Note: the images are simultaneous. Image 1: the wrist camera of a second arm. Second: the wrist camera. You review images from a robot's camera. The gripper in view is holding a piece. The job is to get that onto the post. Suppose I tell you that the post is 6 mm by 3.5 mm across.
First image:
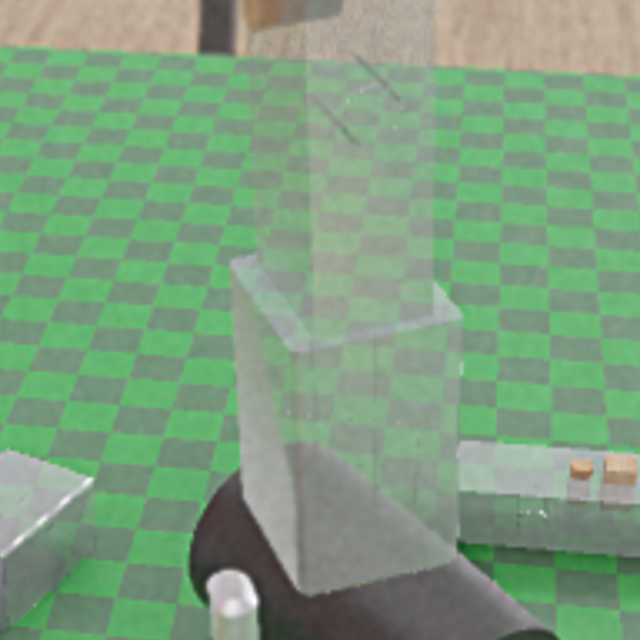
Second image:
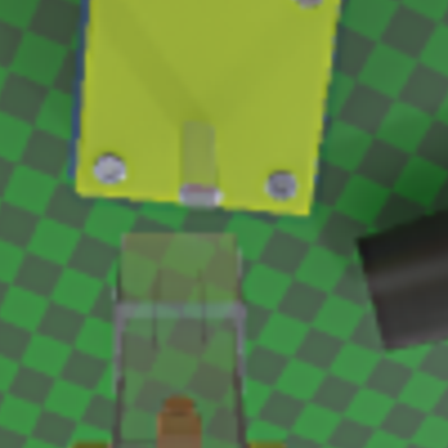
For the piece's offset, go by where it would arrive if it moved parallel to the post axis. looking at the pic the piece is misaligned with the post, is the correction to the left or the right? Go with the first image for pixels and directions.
to the left
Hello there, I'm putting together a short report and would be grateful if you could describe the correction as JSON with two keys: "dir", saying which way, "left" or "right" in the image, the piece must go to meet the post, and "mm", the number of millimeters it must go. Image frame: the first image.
{"dir": "left", "mm": 10}
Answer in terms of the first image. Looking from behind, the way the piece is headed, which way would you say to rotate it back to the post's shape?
Clockwise.
